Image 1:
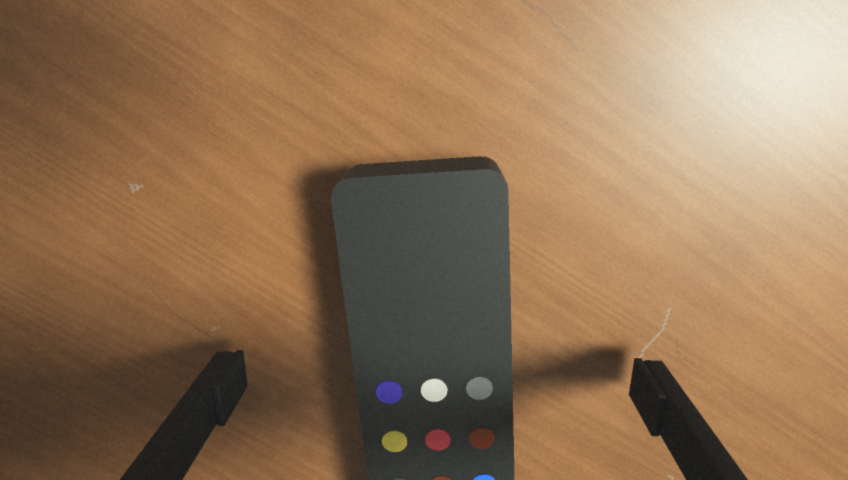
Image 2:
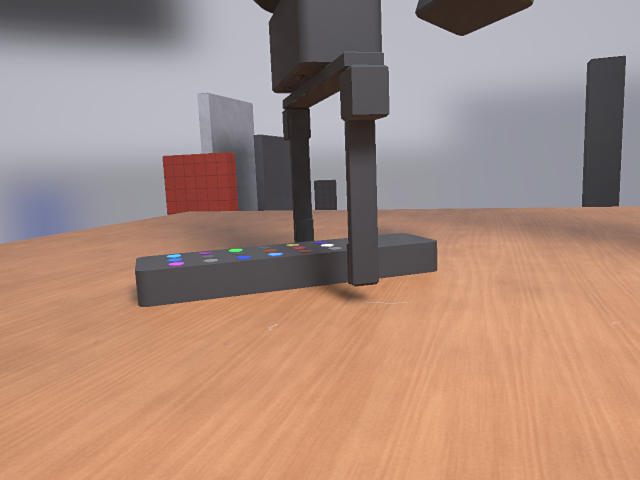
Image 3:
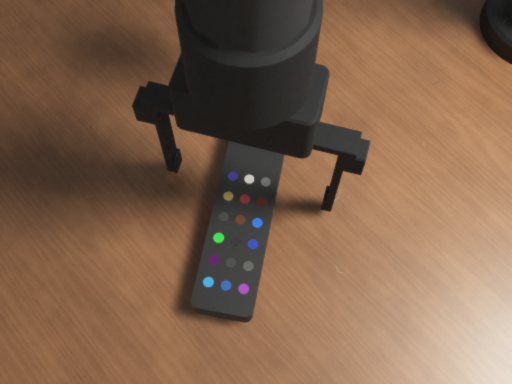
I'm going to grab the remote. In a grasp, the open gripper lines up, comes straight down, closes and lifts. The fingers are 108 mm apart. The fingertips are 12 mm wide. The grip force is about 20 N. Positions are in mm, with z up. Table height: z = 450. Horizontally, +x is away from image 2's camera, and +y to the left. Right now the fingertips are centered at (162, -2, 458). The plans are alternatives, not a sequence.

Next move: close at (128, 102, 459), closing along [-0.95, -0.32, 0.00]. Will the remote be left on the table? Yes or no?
Yes

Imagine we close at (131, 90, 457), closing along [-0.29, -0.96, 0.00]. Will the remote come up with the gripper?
No.

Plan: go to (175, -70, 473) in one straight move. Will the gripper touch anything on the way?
No

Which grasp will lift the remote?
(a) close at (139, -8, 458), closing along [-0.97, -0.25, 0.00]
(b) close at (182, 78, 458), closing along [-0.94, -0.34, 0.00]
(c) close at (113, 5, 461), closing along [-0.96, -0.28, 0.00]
(a)

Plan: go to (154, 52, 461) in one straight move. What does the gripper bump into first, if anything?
Nothing

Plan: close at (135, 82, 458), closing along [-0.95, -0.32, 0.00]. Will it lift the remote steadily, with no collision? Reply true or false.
true

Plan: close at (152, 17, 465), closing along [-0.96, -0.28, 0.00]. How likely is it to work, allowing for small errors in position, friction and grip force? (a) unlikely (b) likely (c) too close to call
c

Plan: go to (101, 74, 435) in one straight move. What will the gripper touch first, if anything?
The table

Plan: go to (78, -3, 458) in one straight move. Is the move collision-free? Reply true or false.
false
